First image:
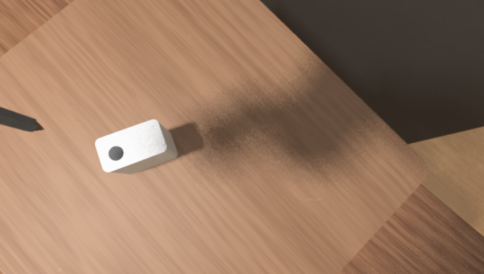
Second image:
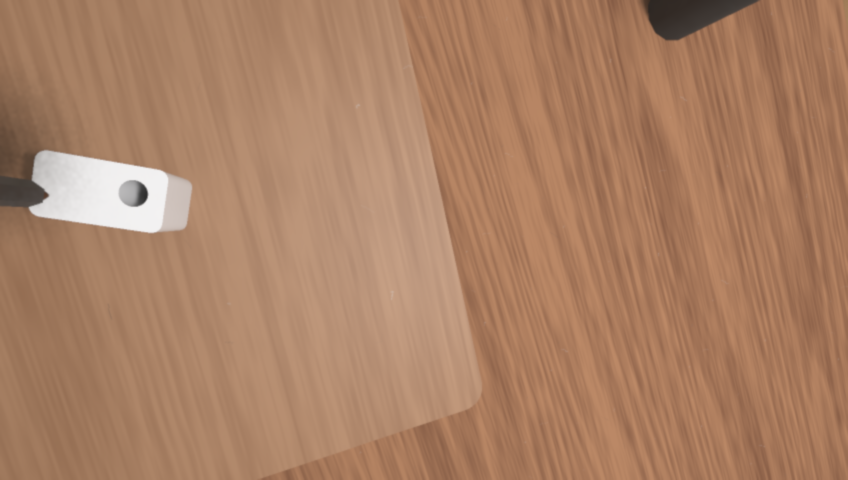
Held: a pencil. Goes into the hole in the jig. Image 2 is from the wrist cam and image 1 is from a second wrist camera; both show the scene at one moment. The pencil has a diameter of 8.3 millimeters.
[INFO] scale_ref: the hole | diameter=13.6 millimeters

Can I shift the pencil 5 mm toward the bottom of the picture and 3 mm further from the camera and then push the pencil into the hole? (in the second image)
No. That move goes the wrong way. Move the pencil 5 mm toward the top of the picture and 3 mm further from the camera. Then push it straight in.
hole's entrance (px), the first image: x=116, y=153
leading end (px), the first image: x=43, y=129
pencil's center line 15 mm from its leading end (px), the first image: x=24, y=123
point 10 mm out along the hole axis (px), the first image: x=111, y=151
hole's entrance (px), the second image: x=133, y=193
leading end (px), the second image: x=48, y=195
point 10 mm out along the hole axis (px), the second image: x=126, y=192
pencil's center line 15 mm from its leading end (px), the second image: x=21, y=193
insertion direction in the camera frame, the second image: [-0.23, -0.07, 0.97]
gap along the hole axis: 88 mm
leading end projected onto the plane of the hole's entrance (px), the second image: x=139, y=204
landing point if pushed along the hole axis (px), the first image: x=110, y=149

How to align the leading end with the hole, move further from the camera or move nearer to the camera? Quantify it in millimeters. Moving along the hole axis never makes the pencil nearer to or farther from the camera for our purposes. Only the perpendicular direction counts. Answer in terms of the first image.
6 mm nearer

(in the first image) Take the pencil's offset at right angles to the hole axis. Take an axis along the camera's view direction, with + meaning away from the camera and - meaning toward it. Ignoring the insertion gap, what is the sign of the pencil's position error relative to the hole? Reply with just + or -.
+
